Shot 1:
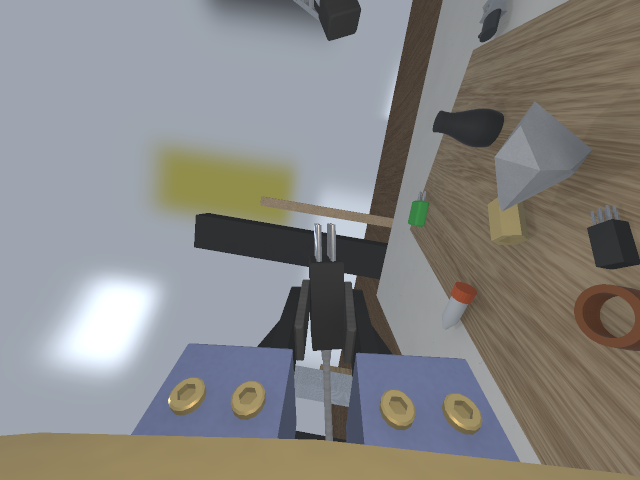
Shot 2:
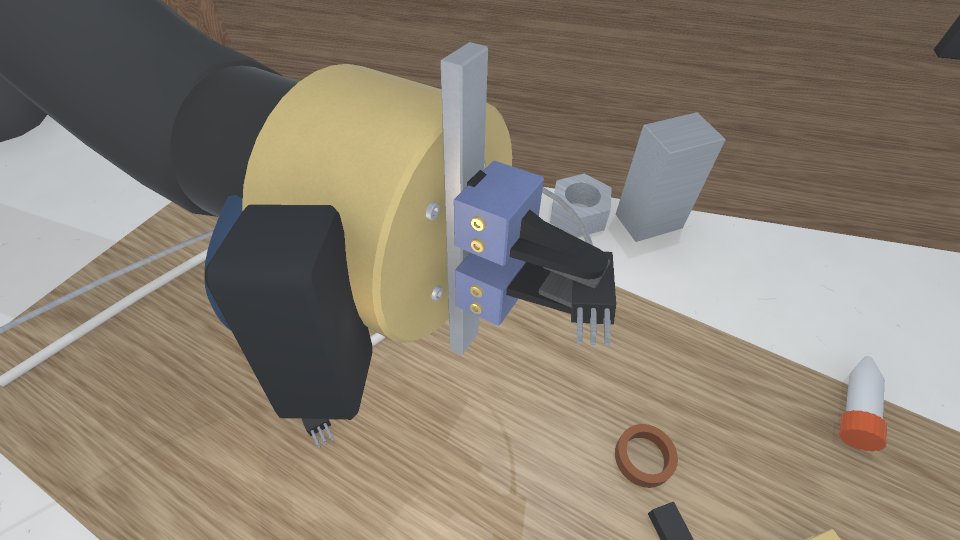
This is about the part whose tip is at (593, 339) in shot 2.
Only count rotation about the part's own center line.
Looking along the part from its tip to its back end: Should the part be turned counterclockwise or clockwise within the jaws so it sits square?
Clockwise
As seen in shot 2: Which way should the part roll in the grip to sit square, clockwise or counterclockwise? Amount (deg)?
7 degrees clockwise
